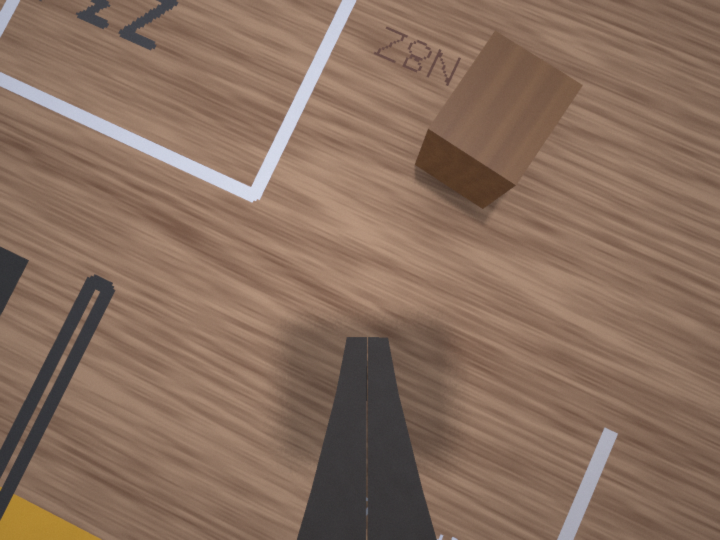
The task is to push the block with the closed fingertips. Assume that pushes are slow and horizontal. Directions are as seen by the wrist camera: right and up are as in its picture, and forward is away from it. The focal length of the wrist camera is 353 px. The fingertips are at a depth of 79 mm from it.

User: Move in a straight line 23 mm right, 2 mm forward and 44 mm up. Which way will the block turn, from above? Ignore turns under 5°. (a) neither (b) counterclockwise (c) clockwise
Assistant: a

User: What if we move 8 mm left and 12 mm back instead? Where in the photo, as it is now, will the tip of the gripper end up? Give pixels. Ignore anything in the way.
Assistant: [325, 376]
